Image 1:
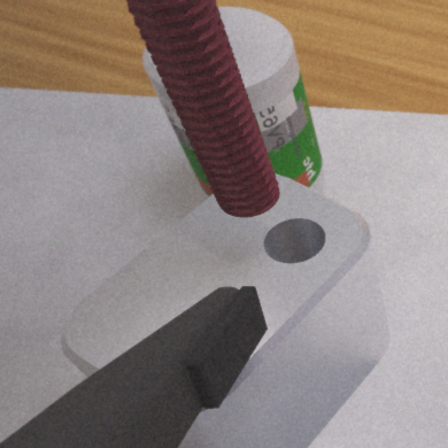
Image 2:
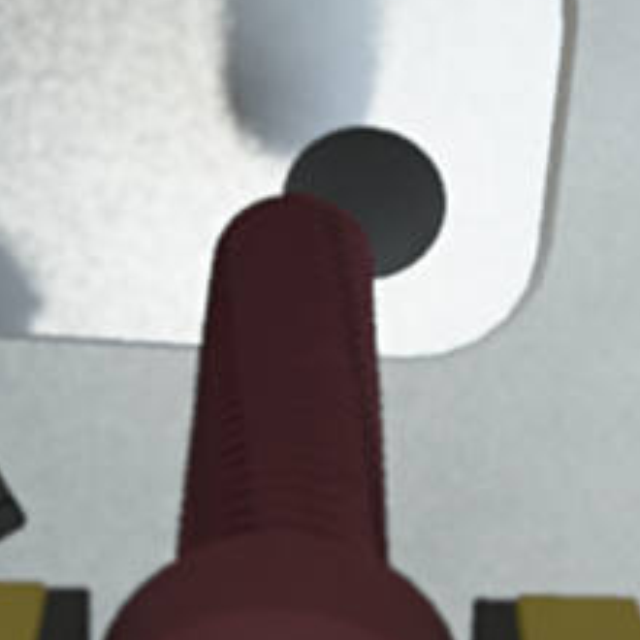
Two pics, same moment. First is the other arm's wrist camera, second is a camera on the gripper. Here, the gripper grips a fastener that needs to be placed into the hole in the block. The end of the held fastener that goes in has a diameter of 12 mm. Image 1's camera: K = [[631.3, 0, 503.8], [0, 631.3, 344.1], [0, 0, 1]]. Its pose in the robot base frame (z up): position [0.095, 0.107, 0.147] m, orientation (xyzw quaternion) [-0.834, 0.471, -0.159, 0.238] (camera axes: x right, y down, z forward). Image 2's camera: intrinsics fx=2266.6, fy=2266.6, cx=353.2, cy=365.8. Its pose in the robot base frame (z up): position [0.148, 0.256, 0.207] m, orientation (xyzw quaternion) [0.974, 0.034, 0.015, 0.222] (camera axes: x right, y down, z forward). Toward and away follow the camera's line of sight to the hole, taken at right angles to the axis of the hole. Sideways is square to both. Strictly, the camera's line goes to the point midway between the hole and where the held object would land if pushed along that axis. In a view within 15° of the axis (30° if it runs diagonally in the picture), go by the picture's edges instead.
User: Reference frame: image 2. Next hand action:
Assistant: Shift the fastener 5.4 mm right and 1.9 mm away from the camera. Then push it straight in.
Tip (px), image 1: (249, 197)
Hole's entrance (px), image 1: (294, 240)
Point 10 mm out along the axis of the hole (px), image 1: (283, 206)
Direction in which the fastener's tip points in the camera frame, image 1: [-0.04, 0.55, 0.84]
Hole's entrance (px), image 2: (363, 204)
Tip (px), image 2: (291, 265)
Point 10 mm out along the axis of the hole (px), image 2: (366, 254)
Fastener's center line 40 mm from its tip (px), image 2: (283, 549)
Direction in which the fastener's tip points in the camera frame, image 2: [-0.01, -0.43, 0.90]
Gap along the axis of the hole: 16.4 mm
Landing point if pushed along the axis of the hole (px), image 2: (293, 182)
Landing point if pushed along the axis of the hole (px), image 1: (272, 253)
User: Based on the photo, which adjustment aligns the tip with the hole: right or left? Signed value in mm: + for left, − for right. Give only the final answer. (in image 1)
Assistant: -5.4
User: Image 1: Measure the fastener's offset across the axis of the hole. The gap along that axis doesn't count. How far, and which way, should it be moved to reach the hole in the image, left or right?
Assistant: 5.4 mm right
